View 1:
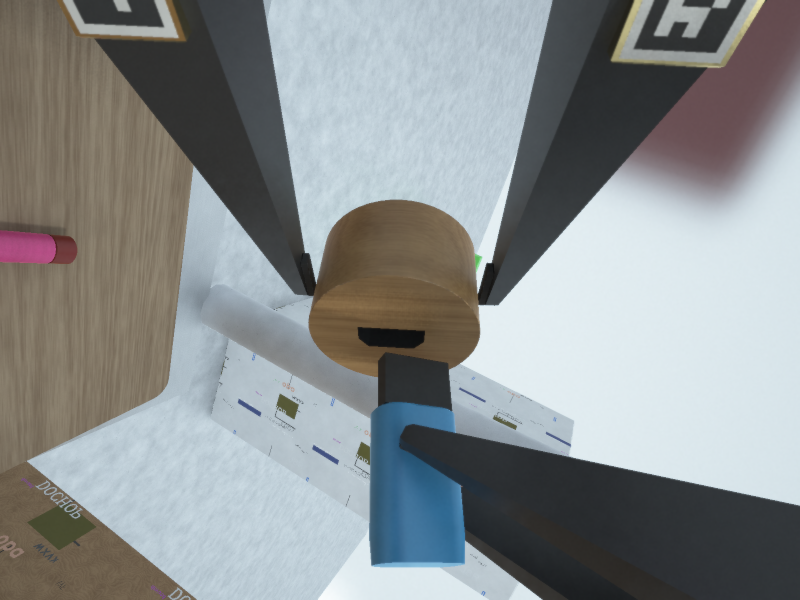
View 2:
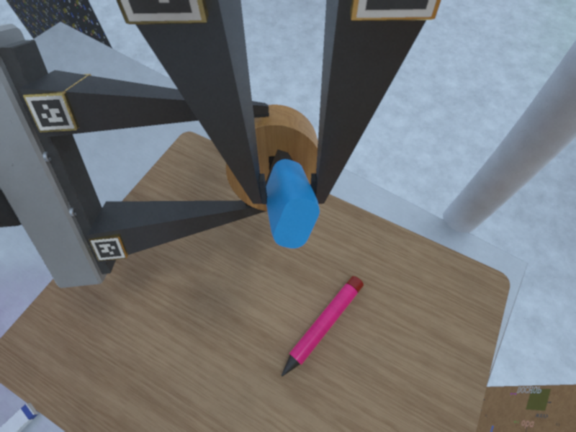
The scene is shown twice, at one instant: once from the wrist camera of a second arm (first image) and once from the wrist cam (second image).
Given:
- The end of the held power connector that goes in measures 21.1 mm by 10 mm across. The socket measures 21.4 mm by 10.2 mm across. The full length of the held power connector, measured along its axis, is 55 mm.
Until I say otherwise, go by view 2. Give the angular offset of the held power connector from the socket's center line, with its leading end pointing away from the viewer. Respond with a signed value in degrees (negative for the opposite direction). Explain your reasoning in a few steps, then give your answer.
If it were straight, the held power connector would be seen about 28° from end-on
It's seen about 24° from end-on
Its back end leans 28 - 24 = 4° toward the viewer, so its leading end points away from the viewer
=> 4

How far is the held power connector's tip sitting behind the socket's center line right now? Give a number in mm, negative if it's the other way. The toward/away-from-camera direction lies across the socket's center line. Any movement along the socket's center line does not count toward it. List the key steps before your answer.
View 2: leading end at (279, 169), socket at (278, 173)
View 1: leading end at (410, 363), socket at (391, 338)
Let g be the gap along the axis, d the offset away from view 2's camera, and s the offset to the right in view 2
s ≈ 0.6 mm
In view 2 it looks -1.8 mm out along the axis: 0.47 g + 0.88 d = -1.8
In view 1 it looks 7.4 mm out along the axis: 0.81 g + 0.58 s = 7.4
Solving: g = 8.7 mm, d = -6.7 mm
=> -6.7

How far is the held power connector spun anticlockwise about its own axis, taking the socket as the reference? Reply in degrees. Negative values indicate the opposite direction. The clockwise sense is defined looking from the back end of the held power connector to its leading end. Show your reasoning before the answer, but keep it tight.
Across its leading end, its midline runs from (270, 167) to (288, 172)
Matched to the socket, that would run from (270, 170) to (288, 169)
So it's rolled about 22° clockwise
=> -22

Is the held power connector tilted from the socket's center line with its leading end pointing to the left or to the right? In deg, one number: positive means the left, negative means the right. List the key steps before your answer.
Leading end at (279, 169)
50 mm back along its center line: (294, 218)
If it were straight, that would be at (279, 226)
The difference has a component of 14.7 px to the right
At about 2.44 px/mm, that's 14.7 / 2.44 = 6.0 mm
Its back end leans asin(6.0 / 50) = 7° that way, so its leading end points to the left
=> 7
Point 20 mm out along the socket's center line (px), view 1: (386, 393)
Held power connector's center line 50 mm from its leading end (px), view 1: (417, 543)
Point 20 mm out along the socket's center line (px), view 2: (278, 191)
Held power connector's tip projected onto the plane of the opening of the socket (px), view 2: (279, 162)
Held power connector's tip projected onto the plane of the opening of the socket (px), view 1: (411, 341)
